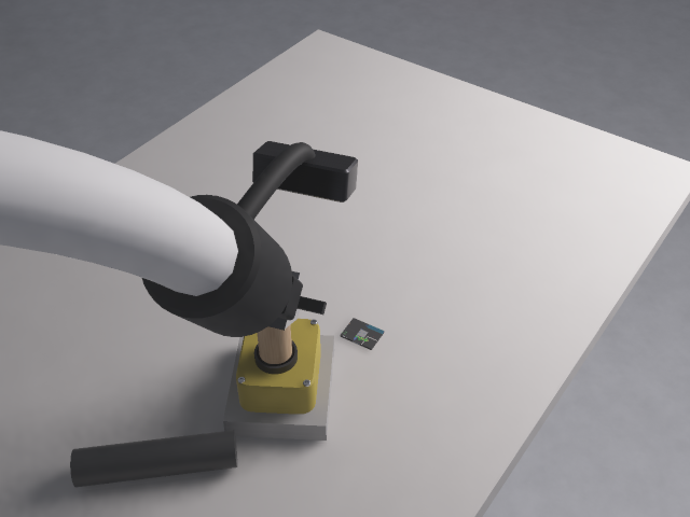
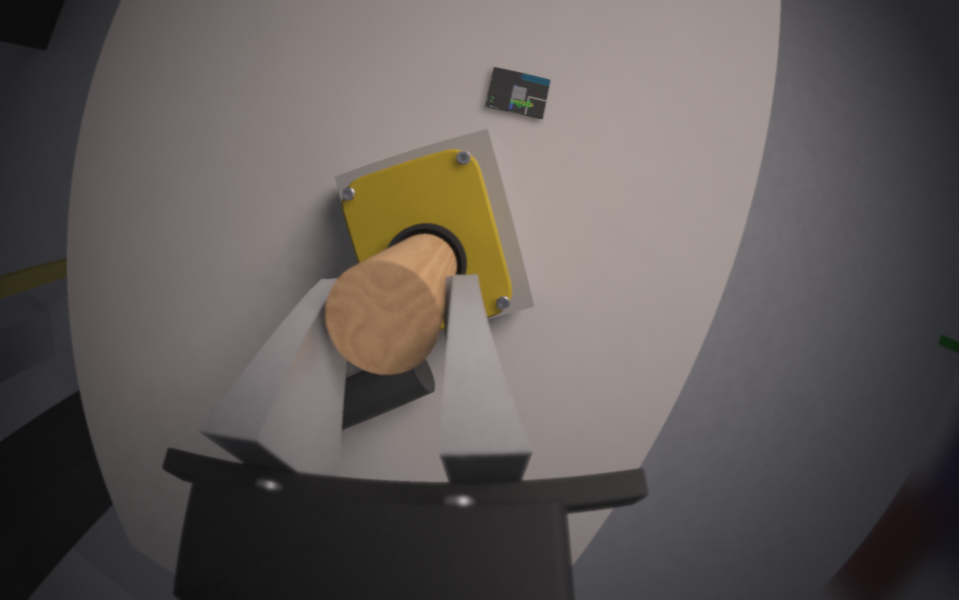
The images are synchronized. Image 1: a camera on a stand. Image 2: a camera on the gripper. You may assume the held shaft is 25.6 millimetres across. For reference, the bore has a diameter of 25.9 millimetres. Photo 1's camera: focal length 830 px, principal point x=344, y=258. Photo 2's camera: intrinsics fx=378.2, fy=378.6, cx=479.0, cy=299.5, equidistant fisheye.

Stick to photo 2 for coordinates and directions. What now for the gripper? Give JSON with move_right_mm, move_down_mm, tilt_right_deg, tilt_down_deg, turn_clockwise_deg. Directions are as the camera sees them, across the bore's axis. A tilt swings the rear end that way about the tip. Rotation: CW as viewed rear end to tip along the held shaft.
{"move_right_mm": 0.0, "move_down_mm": -0.1, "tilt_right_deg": 0, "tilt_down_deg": 0, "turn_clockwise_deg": 0}
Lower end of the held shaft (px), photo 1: x=275, y=351
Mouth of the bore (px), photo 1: x=275, y=351
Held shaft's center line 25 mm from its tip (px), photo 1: x=273, y=330
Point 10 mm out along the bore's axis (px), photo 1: x=274, y=343
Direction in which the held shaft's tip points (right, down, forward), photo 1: [0.00, 0.73, 0.69]
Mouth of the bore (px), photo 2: x=424, y=266
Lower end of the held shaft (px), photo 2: x=424, y=266
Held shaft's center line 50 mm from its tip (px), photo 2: x=400, y=296
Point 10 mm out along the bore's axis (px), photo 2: x=420, y=270
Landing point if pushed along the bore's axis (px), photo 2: x=424, y=266
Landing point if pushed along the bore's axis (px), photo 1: x=275, y=351
